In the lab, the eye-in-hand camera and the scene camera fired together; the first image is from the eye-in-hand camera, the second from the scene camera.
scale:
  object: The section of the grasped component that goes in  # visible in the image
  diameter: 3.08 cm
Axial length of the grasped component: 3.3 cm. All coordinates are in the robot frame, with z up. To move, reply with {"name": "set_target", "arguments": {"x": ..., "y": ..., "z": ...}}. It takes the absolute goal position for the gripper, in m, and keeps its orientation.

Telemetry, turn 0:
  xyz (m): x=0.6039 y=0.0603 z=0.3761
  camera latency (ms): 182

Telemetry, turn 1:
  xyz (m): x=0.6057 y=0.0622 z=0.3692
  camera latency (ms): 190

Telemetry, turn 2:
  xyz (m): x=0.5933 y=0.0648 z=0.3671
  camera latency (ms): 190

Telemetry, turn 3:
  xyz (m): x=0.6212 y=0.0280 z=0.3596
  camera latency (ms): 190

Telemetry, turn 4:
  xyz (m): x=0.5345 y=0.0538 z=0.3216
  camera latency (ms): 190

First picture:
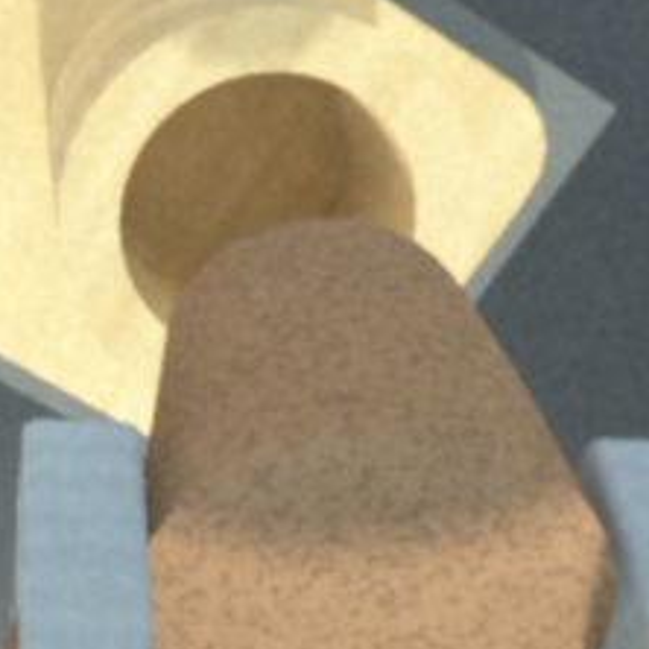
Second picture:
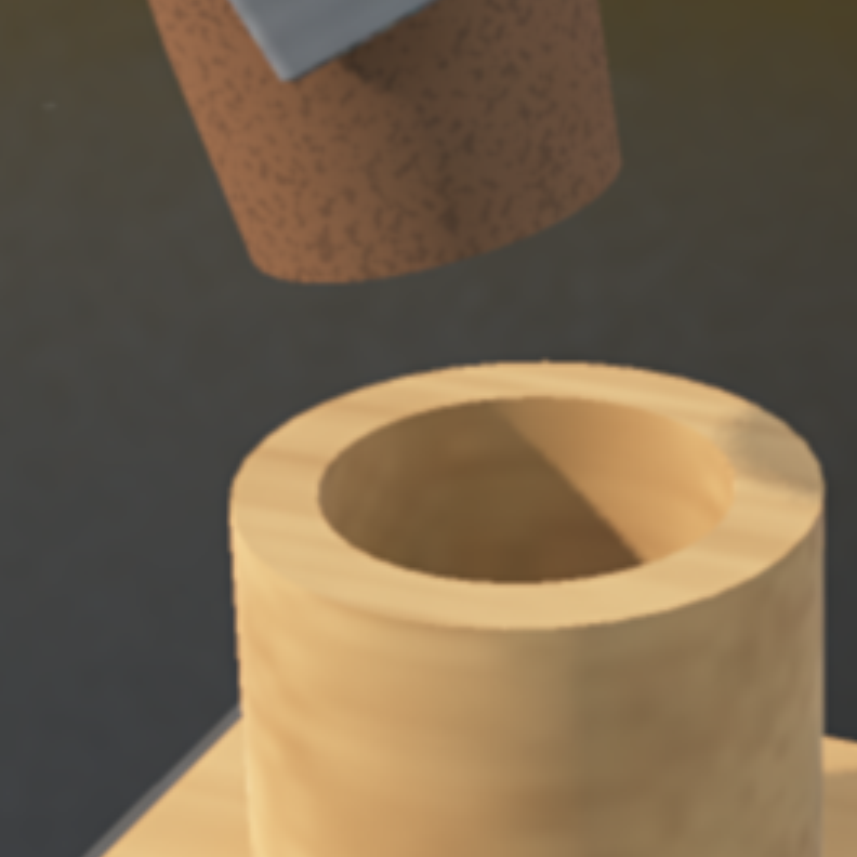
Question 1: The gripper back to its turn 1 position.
{"name": "set_target", "arguments": {"x": 0.6057, "y": 0.0622, "z": 0.3692}}

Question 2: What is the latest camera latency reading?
190 ms

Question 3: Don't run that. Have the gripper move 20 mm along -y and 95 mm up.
{"name": "set_target", "arguments": {"x": 0.5345, "y": 0.0338, "z": 0.4166}}
